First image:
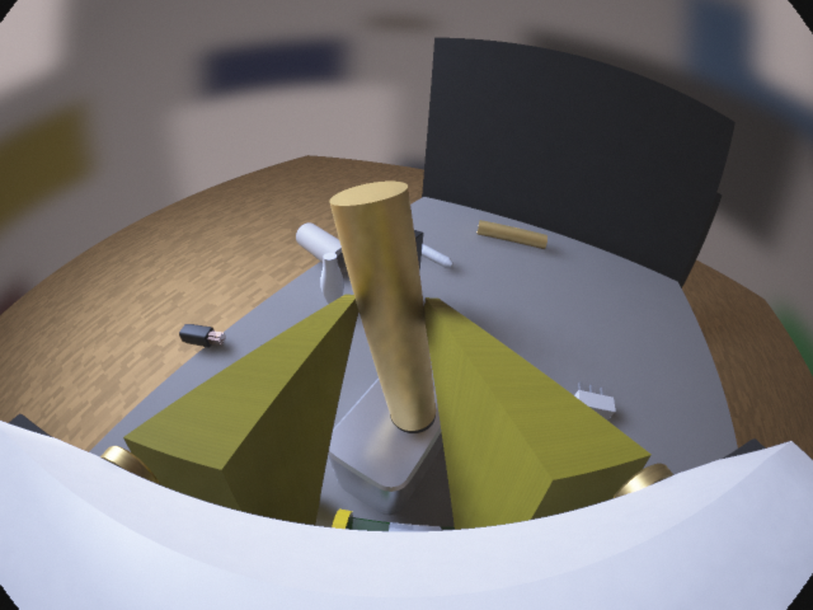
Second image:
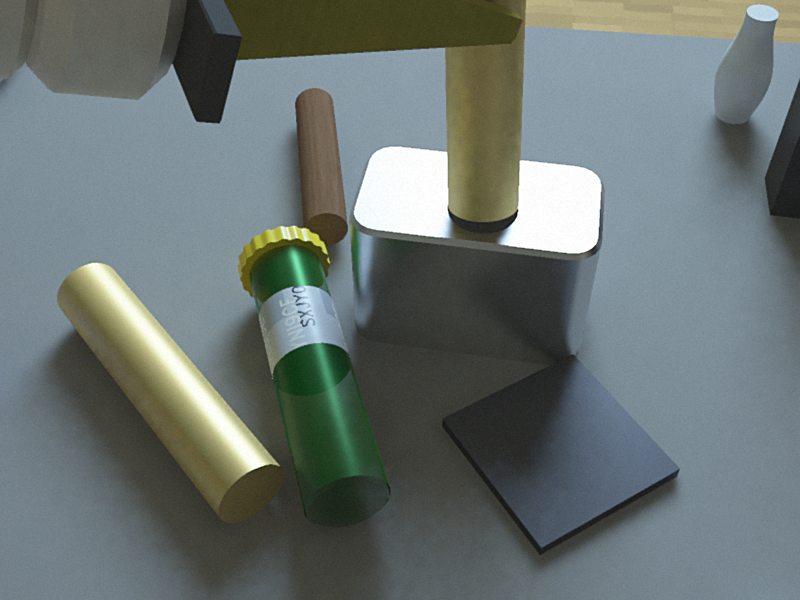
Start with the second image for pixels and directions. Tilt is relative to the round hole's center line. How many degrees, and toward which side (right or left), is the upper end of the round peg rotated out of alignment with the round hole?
4° to the left
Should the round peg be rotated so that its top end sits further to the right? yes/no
yes
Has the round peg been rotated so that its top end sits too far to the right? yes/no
no
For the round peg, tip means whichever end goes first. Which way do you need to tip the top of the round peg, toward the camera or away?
toward
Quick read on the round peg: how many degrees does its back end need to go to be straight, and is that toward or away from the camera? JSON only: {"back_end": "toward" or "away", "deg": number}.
{"back_end": "toward", "deg": 11}
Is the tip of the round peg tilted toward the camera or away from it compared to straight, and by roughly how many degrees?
Toward the camera, 11°
